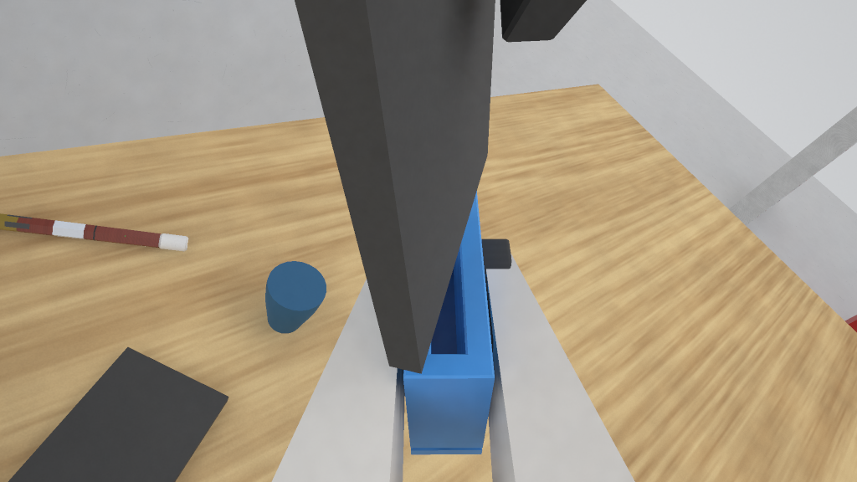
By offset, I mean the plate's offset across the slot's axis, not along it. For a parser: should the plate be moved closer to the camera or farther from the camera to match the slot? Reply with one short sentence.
It should be moved farther from the camera.

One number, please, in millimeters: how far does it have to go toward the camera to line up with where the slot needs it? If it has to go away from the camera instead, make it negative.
-8 mm

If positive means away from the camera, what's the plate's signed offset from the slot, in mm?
-8 mm

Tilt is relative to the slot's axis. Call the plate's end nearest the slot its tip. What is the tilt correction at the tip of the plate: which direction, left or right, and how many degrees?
Left, 2°

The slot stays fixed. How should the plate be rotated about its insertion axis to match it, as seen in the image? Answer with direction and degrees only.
counterclockwise 16 degrees

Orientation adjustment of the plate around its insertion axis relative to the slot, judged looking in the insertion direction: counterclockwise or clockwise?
counterclockwise

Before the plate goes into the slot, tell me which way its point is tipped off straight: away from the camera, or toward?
Away

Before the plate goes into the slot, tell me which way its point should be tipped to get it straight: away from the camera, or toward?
Toward
